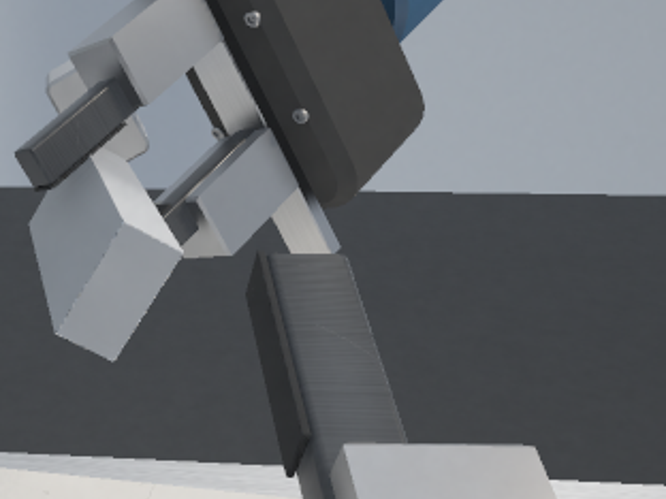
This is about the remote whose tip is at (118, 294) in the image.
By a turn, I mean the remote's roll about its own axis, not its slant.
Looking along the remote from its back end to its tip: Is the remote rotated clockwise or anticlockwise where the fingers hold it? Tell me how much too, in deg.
30° clockwise
